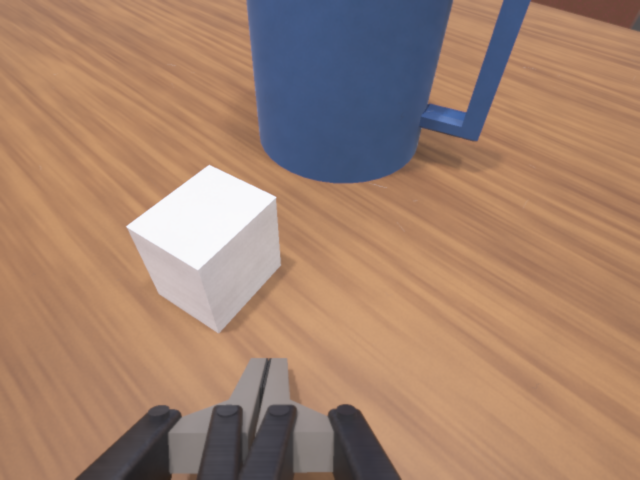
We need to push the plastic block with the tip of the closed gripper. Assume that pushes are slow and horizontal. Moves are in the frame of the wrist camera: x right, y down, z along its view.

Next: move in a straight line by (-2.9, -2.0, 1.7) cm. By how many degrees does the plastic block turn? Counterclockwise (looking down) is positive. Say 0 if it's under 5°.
-31

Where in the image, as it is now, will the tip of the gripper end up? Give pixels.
(193, 300)
